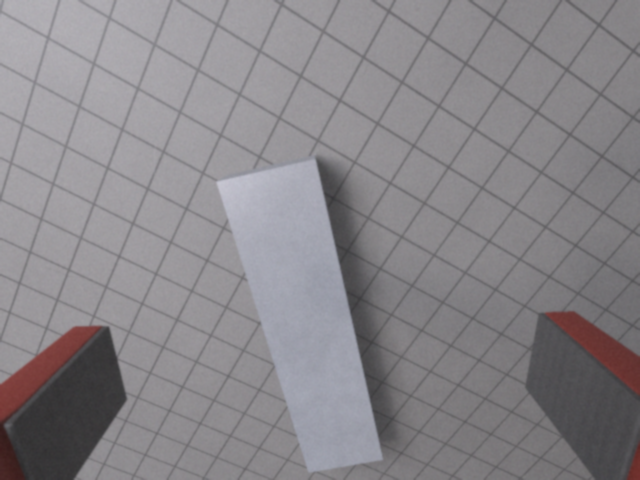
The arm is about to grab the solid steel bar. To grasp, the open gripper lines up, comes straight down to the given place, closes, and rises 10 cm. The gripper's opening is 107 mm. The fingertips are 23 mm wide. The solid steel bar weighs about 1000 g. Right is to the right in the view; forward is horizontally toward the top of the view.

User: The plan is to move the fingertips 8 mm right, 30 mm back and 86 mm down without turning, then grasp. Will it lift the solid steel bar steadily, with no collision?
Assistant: Yes

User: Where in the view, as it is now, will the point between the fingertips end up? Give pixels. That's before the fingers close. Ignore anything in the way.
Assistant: (336, 301)
